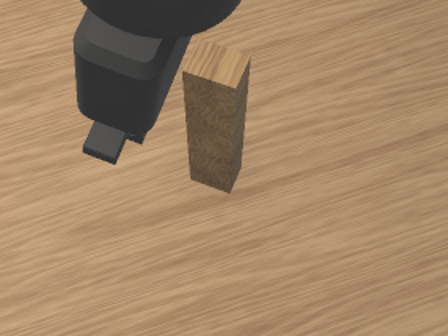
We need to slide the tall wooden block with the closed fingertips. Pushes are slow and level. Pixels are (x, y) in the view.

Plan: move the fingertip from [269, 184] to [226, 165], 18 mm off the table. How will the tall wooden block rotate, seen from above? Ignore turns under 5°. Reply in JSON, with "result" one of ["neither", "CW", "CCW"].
{"result": "neither"}
